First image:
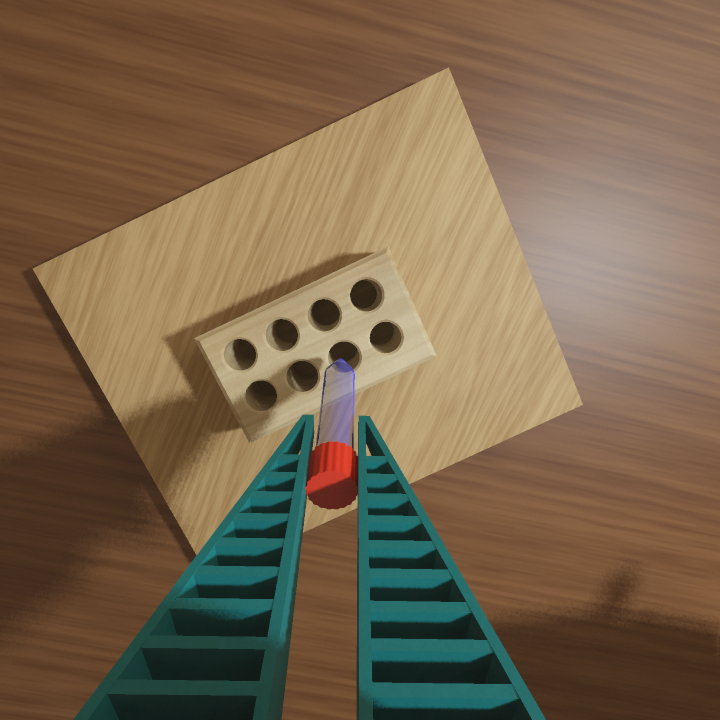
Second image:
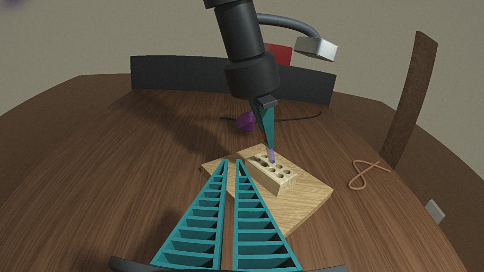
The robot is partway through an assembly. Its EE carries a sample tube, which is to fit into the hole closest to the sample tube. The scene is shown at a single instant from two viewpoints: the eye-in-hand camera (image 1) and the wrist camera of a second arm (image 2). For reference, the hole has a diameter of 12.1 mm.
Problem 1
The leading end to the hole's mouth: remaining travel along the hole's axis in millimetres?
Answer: 11 mm

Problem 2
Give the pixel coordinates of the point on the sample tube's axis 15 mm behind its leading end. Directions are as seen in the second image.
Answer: (271, 156)

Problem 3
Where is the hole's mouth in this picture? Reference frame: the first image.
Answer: (343, 357)

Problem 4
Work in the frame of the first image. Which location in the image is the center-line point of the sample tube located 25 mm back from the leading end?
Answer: (337, 401)

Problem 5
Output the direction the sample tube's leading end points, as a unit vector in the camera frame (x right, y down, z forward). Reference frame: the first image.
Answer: [0.00, -0.50, 0.87]

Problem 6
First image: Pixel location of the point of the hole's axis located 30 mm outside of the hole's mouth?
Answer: (344, 371)

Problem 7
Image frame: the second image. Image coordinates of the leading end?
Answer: (272, 163)

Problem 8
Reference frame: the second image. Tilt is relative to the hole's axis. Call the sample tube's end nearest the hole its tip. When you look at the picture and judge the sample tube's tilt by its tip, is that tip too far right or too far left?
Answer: The tip is too far right.

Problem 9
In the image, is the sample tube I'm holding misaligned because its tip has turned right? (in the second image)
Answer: Yes

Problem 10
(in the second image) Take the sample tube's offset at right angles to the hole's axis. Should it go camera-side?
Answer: Yes.

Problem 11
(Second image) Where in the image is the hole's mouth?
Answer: (271, 169)

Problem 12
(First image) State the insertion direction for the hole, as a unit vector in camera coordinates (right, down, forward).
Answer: [-0.04, -0.15, 0.99]

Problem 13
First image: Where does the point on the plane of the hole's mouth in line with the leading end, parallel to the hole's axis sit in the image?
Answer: (340, 357)

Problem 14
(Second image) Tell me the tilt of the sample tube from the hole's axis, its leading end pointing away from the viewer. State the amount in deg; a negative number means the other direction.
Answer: 9

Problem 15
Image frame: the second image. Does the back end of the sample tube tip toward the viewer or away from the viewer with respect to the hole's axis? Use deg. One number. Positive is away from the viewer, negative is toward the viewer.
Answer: -9

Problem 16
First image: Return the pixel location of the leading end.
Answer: (340, 361)

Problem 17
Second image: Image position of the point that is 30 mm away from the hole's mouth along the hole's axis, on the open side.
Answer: (275, 154)

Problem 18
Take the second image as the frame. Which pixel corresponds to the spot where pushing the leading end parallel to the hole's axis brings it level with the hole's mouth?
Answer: (271, 169)

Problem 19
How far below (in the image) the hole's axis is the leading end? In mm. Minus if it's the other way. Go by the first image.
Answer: 0
